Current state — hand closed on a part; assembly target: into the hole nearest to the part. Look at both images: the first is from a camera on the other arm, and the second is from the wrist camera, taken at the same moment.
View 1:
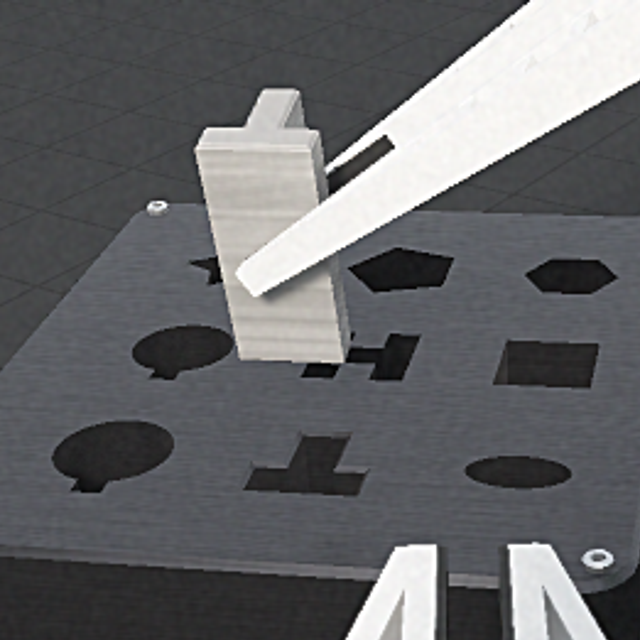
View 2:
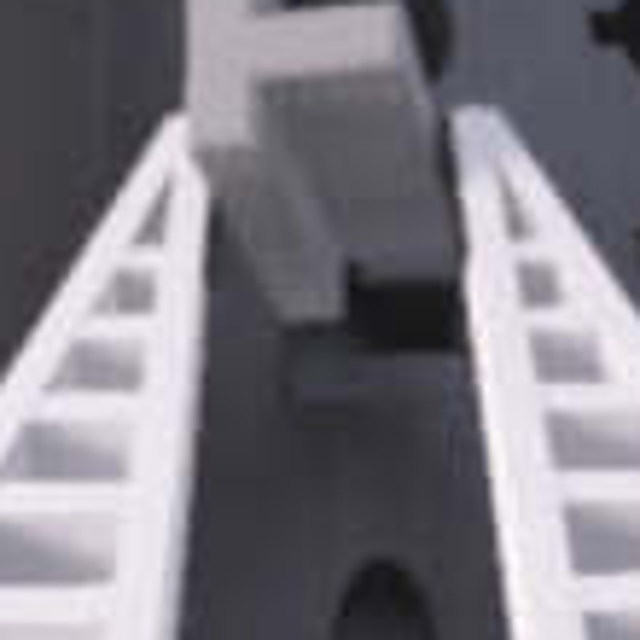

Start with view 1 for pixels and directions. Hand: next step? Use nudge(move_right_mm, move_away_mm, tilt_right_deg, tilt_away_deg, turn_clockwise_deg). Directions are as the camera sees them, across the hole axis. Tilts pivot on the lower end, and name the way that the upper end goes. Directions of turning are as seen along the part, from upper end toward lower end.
nudge(-1.0, 0.8, 3, 9, 0)
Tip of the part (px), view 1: (304, 332)
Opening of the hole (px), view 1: (311, 460)
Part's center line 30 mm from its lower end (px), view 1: (272, 149)
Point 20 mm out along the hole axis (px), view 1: (298, 345)
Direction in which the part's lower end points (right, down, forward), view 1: [0.06, 0.70, 0.71]
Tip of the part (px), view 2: (372, 235)
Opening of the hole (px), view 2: (374, 314)
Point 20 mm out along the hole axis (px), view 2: (377, 233)
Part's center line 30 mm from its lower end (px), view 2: (305, 72)
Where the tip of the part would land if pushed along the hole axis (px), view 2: (370, 326)
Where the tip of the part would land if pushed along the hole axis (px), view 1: (318, 462)

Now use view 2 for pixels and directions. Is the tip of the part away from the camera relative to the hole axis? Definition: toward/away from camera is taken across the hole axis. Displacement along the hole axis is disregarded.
No

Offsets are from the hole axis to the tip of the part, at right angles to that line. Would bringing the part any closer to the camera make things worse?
Yes
